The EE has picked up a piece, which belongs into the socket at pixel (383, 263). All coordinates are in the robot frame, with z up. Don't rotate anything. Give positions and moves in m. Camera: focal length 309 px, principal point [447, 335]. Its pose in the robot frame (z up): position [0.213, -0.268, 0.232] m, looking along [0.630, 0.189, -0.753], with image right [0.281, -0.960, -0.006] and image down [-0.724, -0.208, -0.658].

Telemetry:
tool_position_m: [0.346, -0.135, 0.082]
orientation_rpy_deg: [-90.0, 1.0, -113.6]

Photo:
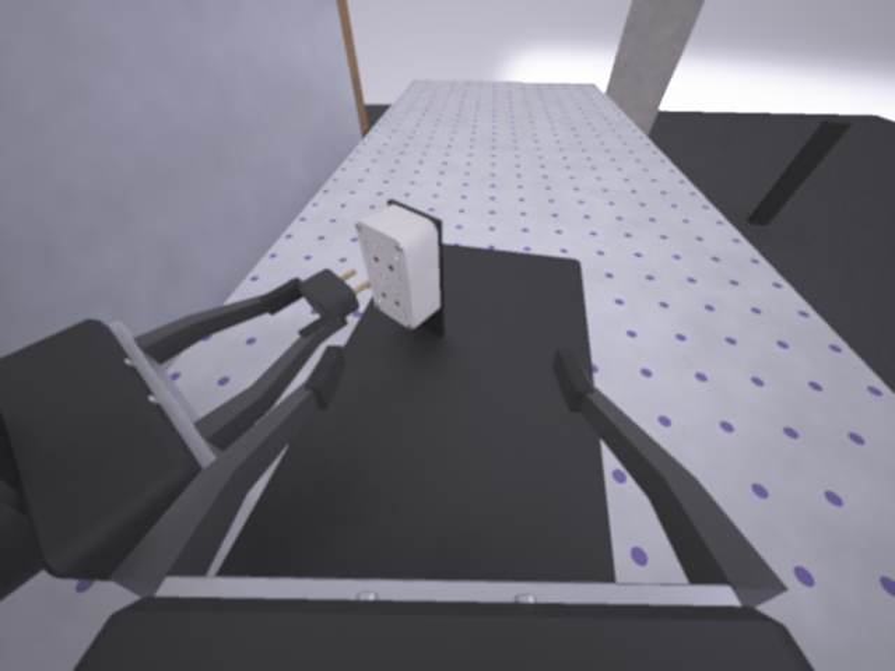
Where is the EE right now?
[0.346, -0.135, 0.082]
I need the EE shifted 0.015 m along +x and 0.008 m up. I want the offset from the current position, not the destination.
[0.015, 0.000, 0.008]
